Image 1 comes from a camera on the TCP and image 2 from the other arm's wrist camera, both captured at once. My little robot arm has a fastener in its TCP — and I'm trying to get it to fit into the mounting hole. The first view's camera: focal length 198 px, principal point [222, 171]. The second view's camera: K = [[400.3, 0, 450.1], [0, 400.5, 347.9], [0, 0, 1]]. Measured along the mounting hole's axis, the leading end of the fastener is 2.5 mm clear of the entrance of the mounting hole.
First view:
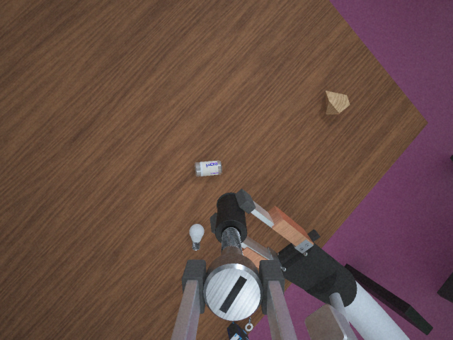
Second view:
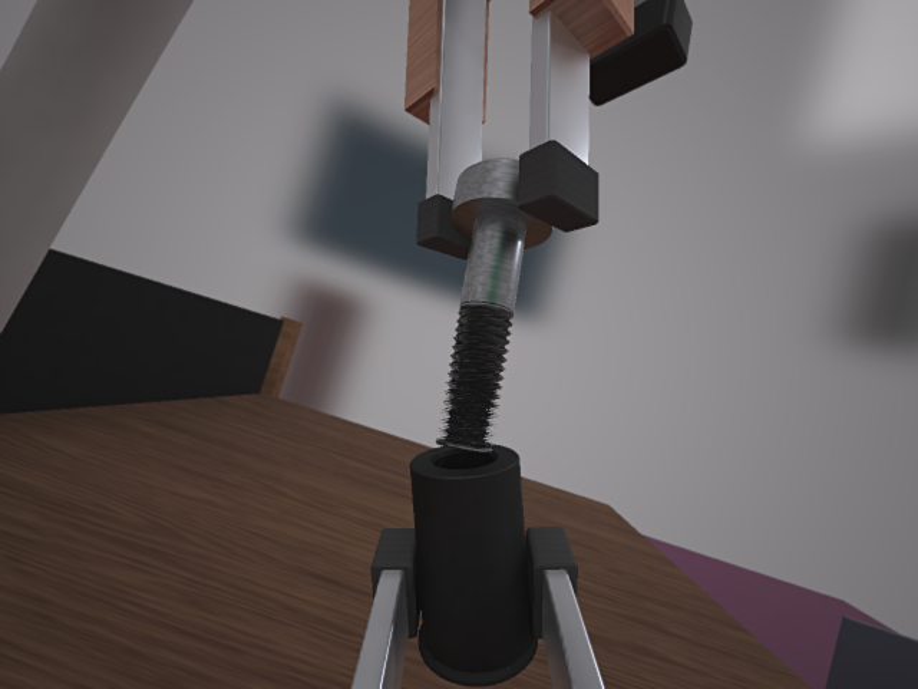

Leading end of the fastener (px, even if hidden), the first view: [231, 235]
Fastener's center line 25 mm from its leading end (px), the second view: [478, 357]
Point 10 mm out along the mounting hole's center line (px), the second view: [461, 420]
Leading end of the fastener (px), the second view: [463, 448]

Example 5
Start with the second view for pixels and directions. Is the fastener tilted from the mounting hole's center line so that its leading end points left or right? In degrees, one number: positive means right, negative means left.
-14

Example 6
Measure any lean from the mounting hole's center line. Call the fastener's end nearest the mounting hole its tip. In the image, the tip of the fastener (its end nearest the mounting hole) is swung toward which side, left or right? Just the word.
left
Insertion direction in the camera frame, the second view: [0.08, 1.00, 0.03]

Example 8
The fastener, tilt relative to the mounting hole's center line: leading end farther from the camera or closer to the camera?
Closer

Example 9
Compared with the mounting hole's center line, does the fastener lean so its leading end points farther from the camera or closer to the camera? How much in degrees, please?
13° closer
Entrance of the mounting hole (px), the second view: [464, 457]
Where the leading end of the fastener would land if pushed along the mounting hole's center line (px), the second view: [464, 457]
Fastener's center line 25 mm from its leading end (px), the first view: [231, 247]
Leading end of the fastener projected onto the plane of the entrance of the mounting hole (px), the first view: [231, 233]
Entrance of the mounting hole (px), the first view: [231, 233]
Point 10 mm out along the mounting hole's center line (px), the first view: [231, 241]
